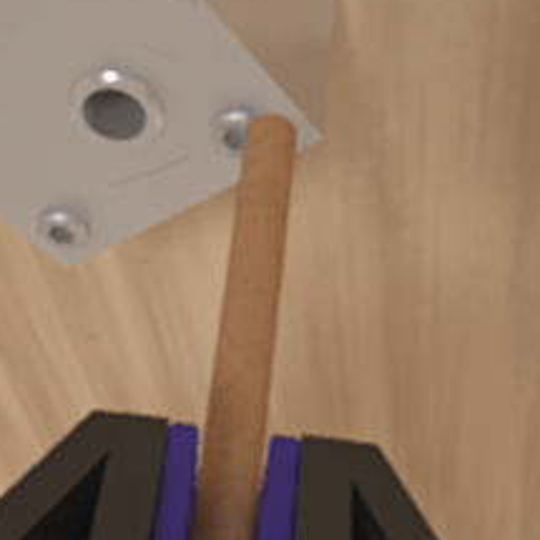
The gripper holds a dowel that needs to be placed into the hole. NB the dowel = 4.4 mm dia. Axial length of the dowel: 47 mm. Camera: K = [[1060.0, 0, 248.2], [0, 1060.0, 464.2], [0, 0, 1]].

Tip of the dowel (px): (271, 133)
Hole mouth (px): (114, 115)
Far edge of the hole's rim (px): (112, 139)
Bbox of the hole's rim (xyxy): [82, 88, 147, 140]
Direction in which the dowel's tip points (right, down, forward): [0.10, -0.86, 0.51]
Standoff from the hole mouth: 3.7 mm
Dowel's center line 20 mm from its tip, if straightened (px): (249, 317)
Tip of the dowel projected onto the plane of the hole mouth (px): (275, 103)
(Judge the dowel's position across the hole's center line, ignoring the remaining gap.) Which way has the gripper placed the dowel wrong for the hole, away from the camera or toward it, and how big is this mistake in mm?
Toward the camera, 5.1 mm.
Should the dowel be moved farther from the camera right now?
Yes
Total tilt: 0 deg
